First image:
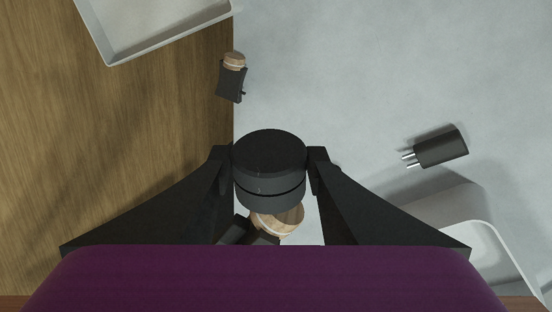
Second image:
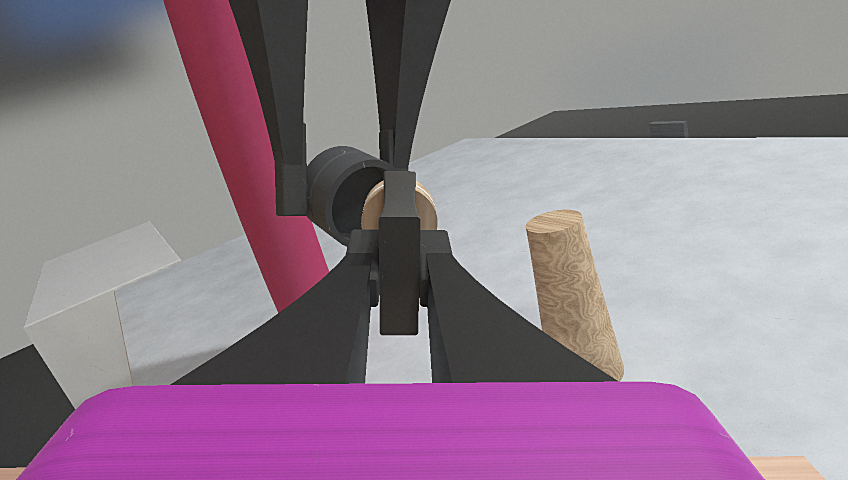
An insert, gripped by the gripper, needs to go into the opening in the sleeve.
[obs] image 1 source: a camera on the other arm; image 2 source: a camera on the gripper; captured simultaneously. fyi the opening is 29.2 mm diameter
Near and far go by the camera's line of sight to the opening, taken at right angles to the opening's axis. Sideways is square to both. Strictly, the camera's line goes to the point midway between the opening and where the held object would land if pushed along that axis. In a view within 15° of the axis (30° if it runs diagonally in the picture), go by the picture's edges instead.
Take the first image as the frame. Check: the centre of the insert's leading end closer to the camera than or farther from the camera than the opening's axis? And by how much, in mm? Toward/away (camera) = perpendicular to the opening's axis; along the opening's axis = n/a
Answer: Closer, 1.4 mm

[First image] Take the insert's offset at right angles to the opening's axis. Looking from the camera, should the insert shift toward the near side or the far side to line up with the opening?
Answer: Far side

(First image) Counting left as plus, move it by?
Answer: 6.7 mm

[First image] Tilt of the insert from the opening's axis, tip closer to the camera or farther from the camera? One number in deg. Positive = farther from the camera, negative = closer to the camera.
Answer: -4

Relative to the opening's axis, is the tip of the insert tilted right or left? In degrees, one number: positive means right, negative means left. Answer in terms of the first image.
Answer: 33
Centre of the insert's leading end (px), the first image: [284, 204]
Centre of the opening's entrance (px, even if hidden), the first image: [270, 187]
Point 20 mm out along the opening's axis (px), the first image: [272, 214]
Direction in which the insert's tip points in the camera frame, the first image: [0.52, -0.62, -0.59]
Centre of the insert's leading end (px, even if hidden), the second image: [399, 210]
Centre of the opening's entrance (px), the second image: [368, 205]
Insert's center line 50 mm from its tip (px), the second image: [399, 270]
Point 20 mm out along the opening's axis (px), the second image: [397, 223]
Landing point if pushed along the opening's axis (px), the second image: [383, 201]
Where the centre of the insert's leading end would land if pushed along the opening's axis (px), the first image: [284, 189]
